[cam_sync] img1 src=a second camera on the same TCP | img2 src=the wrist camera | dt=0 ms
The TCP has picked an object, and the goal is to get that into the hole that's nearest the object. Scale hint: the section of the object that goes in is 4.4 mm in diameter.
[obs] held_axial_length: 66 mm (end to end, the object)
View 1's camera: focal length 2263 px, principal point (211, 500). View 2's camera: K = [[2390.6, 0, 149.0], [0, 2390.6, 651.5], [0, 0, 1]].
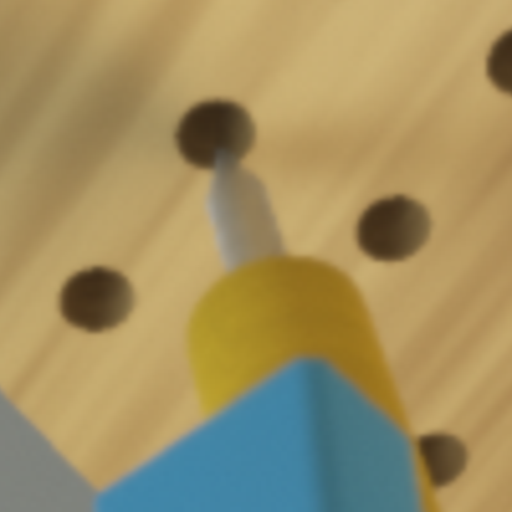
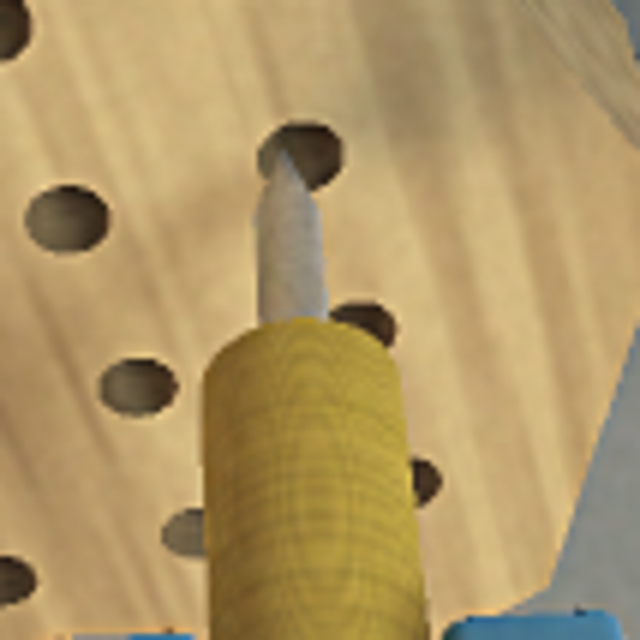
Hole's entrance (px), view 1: (215, 134)
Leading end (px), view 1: (222, 151)
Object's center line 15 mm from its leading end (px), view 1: (257, 267)
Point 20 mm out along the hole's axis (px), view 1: (255, 287)
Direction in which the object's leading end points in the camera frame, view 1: [-0.15, -0.63, 0.76]
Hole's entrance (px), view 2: (301, 157)
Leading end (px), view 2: (281, 154)
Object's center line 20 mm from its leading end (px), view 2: (297, 364)
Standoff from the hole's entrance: 0.2 mm
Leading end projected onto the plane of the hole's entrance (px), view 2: (281, 152)
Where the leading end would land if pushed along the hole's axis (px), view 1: (222, 150)
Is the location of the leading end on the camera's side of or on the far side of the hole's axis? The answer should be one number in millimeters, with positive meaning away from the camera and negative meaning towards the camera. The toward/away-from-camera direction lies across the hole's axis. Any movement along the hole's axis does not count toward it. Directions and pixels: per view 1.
1.4
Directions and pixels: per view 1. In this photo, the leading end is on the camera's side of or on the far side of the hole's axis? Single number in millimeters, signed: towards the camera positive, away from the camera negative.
-1.4
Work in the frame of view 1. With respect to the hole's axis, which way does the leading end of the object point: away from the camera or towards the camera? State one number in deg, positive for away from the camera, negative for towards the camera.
-1
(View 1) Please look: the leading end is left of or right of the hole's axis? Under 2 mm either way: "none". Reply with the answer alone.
none
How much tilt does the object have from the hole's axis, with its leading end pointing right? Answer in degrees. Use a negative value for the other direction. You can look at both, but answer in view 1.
-1
